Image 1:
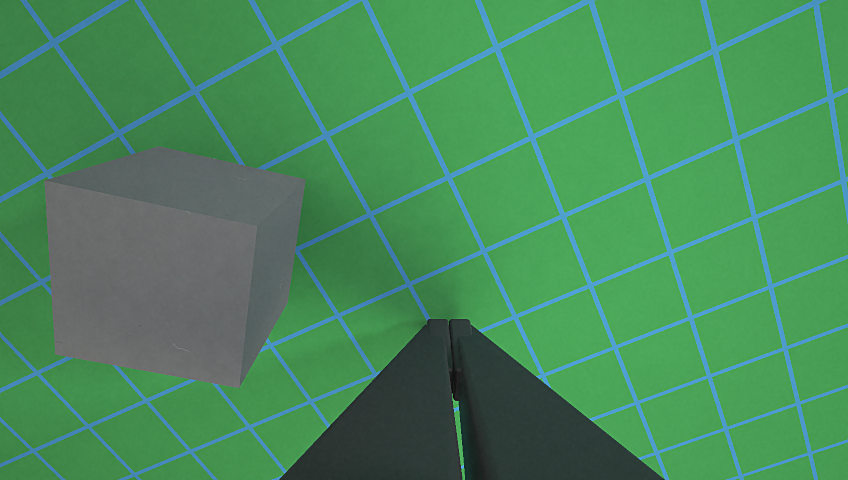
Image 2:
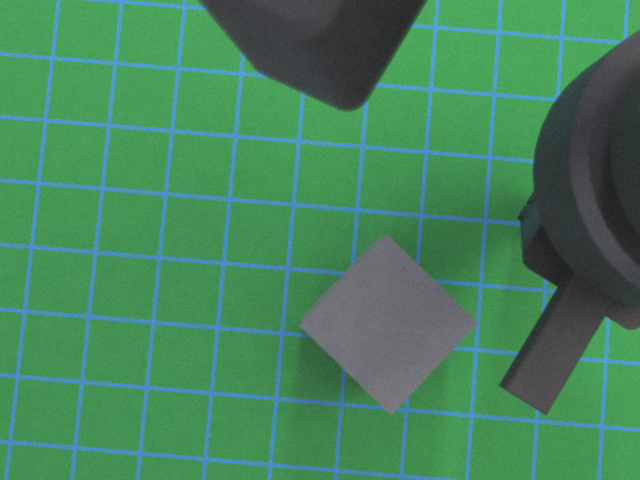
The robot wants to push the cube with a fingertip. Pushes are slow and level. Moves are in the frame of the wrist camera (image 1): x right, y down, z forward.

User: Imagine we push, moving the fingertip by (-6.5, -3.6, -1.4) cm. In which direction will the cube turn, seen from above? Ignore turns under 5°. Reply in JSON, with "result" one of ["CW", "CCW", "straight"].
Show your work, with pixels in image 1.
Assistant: The push goes from (448, 332) to (203, 204).
In image 1, it goes mostly left.
The center of mass is at (195, 256). Projected to the push's height, it's at (219, 236).
The push's line passes above the center of mass.
Pushing left, above the center of mass, turns it counterclockwise.
Answer: {"result": "CCW"}

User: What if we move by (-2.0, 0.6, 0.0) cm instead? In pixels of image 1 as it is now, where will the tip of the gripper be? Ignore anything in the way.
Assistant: (379, 352)
